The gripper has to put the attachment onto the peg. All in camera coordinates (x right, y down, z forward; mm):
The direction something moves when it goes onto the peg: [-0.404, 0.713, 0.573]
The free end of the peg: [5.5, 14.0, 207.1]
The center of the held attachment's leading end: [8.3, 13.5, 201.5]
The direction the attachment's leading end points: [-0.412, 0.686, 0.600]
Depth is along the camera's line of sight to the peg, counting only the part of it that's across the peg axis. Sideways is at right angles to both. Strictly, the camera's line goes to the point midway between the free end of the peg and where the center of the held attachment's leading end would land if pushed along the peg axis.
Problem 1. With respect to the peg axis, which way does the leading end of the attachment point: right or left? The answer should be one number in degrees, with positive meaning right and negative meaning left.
-1

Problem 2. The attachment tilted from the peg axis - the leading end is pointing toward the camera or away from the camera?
away

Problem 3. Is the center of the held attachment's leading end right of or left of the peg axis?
right

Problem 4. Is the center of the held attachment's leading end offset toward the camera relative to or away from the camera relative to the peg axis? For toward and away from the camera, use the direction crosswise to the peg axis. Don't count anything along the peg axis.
toward
